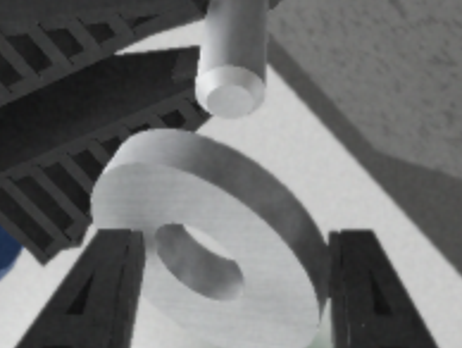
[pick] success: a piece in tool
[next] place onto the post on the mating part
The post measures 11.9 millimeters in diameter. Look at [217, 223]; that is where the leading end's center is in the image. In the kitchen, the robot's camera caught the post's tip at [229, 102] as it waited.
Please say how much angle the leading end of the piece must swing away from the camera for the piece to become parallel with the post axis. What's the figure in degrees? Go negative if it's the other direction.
3

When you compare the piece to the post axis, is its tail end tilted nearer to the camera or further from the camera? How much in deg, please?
3° further

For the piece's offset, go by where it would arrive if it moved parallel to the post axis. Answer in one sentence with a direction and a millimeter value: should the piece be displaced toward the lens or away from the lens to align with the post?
It should be displaced 2.7 mm toward the lens.

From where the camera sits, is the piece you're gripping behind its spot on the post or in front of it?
Behind

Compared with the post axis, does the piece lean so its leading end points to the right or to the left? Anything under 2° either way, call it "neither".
right

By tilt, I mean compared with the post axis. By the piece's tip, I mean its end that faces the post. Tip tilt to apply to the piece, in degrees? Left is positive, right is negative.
+22°

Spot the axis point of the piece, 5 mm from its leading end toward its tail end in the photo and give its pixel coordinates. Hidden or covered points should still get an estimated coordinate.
[201, 256]

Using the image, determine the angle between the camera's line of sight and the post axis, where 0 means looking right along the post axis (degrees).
49

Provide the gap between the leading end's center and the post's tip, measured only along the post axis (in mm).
18.6

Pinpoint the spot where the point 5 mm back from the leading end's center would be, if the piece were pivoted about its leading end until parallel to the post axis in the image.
[214, 259]

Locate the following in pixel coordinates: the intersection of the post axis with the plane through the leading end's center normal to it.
[221, 211]

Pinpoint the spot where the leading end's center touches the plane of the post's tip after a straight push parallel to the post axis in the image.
[226, 114]

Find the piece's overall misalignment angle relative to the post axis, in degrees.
23
